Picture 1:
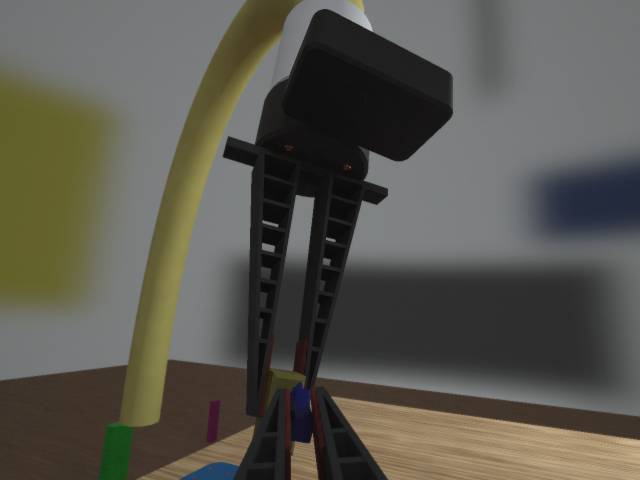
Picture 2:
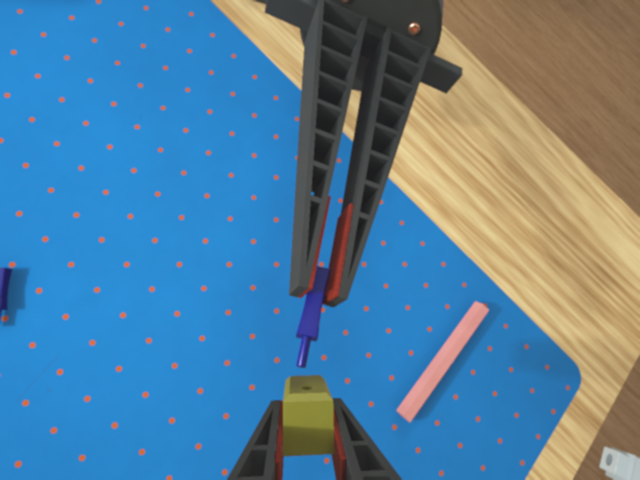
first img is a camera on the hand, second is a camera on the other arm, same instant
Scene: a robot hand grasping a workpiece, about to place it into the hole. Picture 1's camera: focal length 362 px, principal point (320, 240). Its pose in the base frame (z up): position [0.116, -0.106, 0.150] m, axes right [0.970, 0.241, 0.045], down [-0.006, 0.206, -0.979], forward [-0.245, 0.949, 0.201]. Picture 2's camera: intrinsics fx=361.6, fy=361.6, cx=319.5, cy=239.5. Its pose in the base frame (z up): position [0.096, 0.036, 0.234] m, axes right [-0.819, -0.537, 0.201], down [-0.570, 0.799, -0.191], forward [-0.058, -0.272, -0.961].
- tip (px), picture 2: (300, 366)
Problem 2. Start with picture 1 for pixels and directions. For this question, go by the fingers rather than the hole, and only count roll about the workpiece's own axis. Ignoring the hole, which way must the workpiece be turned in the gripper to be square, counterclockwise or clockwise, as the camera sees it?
It must be turned counterclockwise in the gripper.
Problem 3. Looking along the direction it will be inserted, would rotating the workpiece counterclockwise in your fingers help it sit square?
Yes
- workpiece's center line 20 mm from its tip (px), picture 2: (313, 302)
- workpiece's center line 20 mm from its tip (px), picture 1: (300, 412)
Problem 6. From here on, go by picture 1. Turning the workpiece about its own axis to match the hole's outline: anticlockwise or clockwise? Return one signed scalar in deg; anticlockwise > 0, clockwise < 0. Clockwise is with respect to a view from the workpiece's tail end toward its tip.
0
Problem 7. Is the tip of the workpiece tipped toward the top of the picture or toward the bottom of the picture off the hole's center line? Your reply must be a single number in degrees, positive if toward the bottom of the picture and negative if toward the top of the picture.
-13
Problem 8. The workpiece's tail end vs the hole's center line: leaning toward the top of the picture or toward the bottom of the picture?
down
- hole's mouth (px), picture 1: (287, 396)
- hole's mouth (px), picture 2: (306, 388)
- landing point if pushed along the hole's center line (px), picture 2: (301, 391)
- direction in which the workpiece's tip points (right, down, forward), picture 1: [-0.09, -0.02, 1.00]
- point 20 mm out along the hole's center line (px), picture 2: (306, 321)
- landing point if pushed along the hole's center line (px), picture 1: (293, 384)
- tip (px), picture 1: (298, 387)
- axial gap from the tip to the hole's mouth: 7.1 mm
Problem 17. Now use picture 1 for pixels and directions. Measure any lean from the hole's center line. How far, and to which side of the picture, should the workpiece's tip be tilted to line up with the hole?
15° to the left
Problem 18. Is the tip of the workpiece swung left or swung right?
It's swung right.
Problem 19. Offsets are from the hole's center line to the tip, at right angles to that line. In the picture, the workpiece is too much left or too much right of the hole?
Too much right
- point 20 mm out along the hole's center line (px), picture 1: (302, 407)
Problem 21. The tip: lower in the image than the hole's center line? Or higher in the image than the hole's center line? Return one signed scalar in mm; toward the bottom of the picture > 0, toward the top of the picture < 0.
-4.3
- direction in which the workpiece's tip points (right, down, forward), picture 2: [-0.18, 0.88, -0.43]
